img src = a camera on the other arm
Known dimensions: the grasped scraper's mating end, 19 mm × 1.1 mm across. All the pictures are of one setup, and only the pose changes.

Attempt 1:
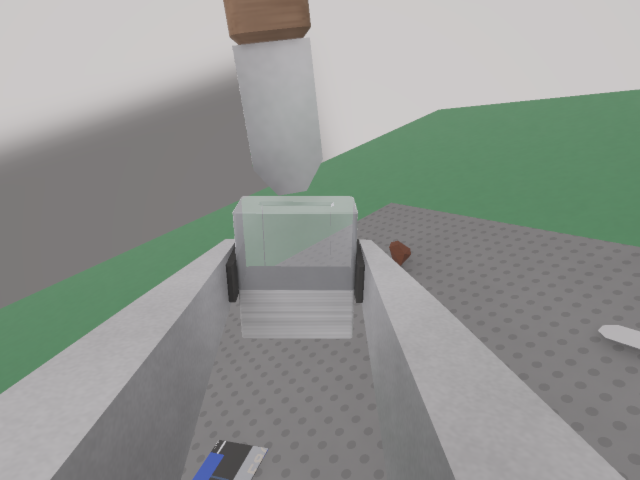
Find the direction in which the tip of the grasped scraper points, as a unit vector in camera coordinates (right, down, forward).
[0.11, 0.92, 0.38]

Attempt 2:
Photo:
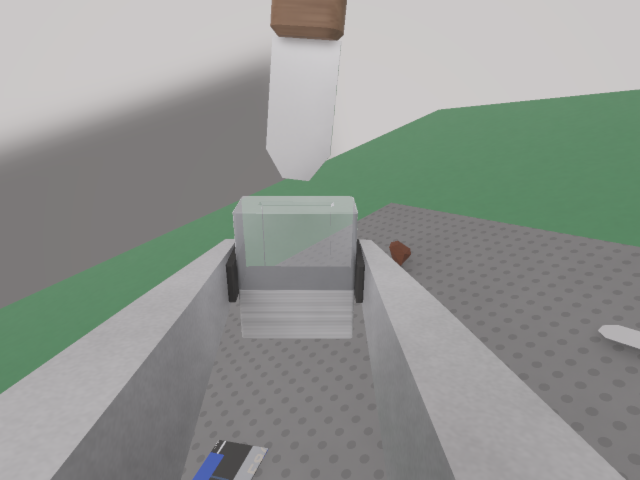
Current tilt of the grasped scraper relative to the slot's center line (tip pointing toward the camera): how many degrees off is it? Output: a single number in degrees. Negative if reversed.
5
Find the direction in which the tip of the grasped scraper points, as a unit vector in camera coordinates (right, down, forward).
[-0.09, 0.95, 0.29]

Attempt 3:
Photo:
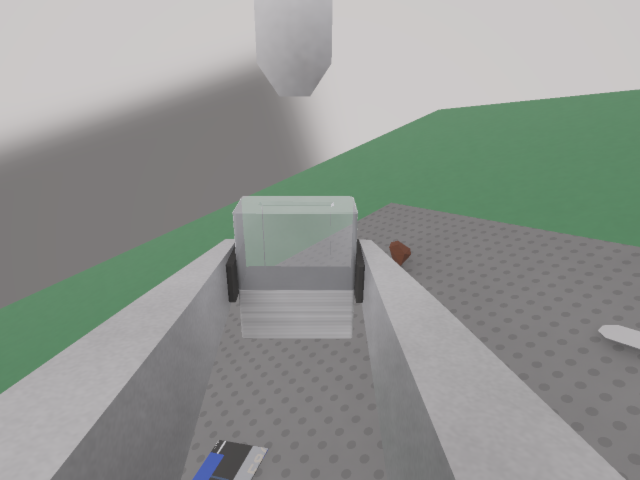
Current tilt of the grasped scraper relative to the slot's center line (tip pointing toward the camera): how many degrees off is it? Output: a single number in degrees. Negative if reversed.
0
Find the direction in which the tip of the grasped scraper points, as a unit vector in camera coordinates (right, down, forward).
[0.00, 0.93, 0.38]

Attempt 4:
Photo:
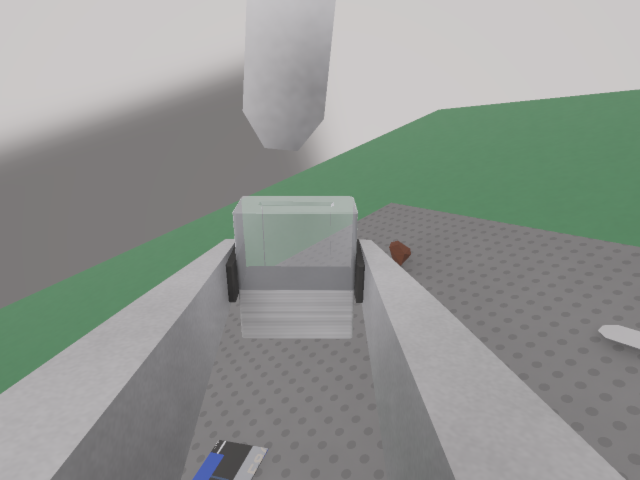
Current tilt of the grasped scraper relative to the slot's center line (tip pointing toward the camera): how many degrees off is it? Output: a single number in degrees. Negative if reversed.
1
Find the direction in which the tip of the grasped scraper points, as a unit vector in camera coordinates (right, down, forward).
[-0.10, 0.93, 0.35]

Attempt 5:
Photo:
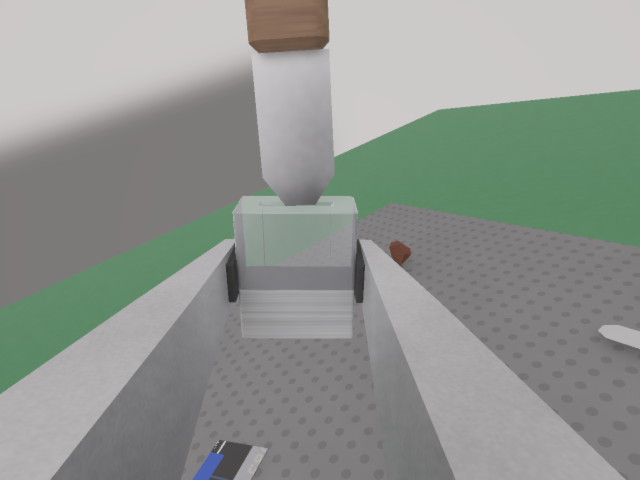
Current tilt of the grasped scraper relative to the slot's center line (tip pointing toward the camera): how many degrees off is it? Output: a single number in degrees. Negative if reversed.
6
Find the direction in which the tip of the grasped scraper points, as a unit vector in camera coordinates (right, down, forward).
[0.06, 0.96, 0.28]

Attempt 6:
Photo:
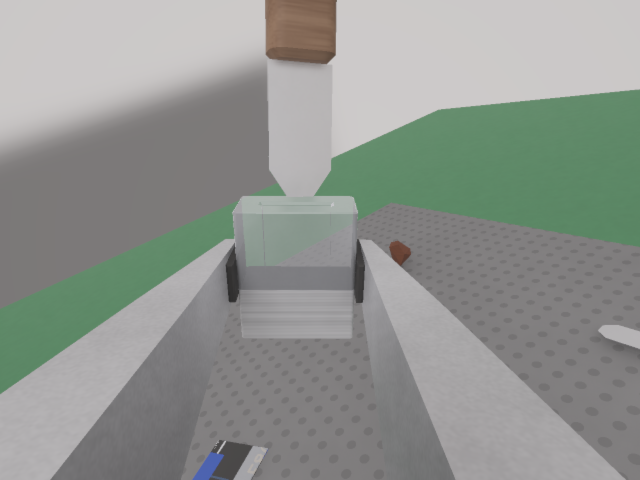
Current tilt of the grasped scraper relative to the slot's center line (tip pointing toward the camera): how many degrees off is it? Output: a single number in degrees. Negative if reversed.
13
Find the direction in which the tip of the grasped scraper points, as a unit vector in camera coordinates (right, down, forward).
[-0.01, 0.99, 0.16]

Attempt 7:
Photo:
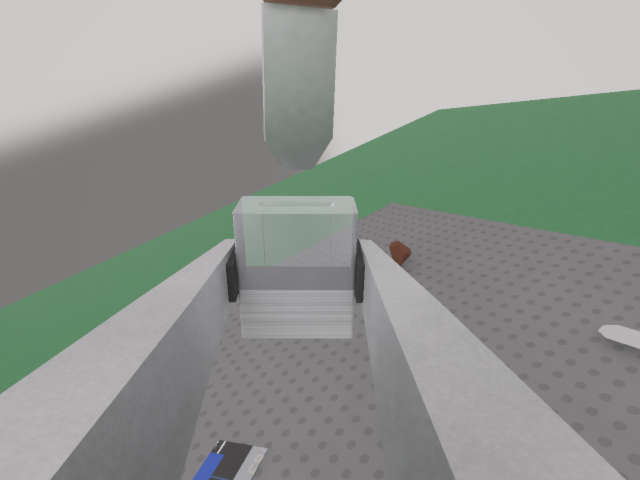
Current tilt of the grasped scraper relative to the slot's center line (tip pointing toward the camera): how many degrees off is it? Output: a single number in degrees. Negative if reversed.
0
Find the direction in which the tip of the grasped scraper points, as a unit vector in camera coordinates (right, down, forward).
[-0.03, 0.92, 0.38]

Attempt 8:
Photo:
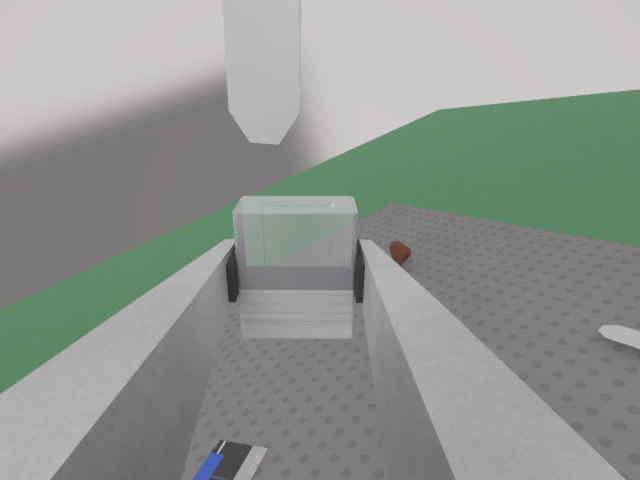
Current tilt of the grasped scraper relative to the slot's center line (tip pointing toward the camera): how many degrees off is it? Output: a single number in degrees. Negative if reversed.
-2
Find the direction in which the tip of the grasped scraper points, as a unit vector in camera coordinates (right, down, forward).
[-0.02, 0.91, 0.41]
